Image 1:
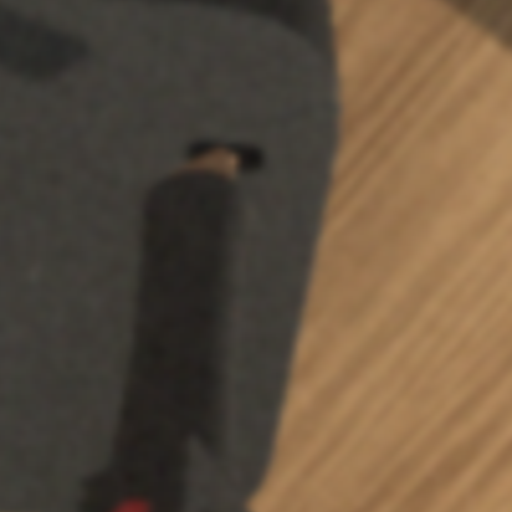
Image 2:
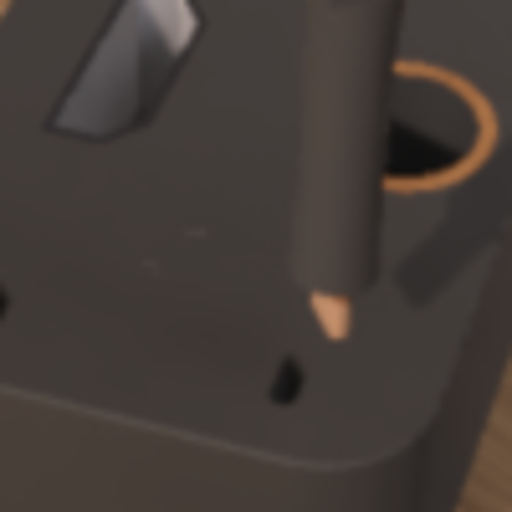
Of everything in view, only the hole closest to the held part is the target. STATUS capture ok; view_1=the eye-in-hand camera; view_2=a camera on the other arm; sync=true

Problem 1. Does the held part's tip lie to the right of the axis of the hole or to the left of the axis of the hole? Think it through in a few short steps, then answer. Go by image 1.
Tip at (201, 168), hole at (225, 156)
Gap along the axis ≈ 6.6 mm
Pushed straight in, it lands at (202, 123)
Its miss has a component of 23.5 px left
Scale that way ≈ 12.43 px/mm
Offset = 23.5 / 12.43 = 1.9 mm
Answer: left

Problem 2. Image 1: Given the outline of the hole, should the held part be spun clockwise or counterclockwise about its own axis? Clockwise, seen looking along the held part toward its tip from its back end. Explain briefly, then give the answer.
Across its tip, its midline runs from (170, 183) to (232, 153)
Matched to the hole, that would run from (165, 163) to (237, 173)
So it's rolled about 39° counterclockwise
Answer: clockwise

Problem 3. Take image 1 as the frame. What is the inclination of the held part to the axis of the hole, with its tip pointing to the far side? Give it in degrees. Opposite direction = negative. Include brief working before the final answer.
Tip at (201, 168)
30 mm back along its center line: (177, 414)
If it were straight, that would be at (194, 422)
The difference has a component of 6.9 px to the near side
At about 11.9 px/mm, that's 6.9 / 11.9 = 0.6 mm
Its back end leans asin(0.6 / 30) = 1° that way, so its tip points to the far side
Answer: 1

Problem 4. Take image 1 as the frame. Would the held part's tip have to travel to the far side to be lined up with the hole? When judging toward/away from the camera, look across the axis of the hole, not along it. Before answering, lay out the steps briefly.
Image 1: tip at (201, 168), hole at (225, 156)
Image 2: tip at (330, 317), hole at (290, 378)
Let g be the gap along the axis, d the offset away from image 1's camera, and s the offset to the right in image 1
s ≈ -1.9 mm
In image 1 it looks 0.9 mm out along the axis: 0.53 g + 0.84 d + 0.01 s = 0.9
In image 2 it looks 3.3 mm across the axis (right is positive): -0.99 d - 0.17 s = 3.3
Solving: g = 6.5 mm, d = -3.0 mm
Answer: yes

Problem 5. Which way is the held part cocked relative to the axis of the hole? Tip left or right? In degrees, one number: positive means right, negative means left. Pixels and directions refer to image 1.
2

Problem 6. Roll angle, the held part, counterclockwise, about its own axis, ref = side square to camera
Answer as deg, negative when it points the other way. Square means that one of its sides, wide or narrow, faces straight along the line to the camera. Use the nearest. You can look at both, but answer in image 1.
36
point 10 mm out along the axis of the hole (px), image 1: (225, 226)
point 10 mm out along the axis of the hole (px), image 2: (292, 301)
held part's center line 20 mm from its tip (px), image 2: (344, 145)
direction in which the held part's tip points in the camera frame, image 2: [-0.10, 0.76, 0.64]
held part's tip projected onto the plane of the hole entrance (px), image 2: (328, 368)

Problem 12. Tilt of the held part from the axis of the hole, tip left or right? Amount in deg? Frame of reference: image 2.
1 degree left
